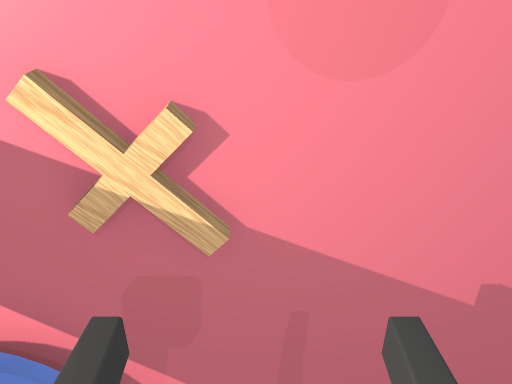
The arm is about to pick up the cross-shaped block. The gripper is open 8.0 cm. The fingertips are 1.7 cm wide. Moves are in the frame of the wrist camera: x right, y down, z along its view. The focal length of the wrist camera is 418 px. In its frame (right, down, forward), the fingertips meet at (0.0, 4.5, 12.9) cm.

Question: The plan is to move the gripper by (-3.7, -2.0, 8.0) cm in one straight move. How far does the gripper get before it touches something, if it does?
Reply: All the way

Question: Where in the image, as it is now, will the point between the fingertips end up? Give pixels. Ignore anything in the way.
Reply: (181, 241)

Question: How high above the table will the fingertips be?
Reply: 2.7 cm

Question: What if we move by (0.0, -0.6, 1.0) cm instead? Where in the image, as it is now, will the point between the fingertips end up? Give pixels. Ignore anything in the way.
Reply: (255, 309)

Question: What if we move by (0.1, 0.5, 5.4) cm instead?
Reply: (257, 305)

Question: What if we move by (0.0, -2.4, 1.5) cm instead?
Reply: (255, 251)

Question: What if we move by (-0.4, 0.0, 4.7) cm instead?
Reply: (246, 298)

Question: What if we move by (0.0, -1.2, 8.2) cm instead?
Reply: (255, 257)

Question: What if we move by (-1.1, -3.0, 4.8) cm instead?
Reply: (228, 225)
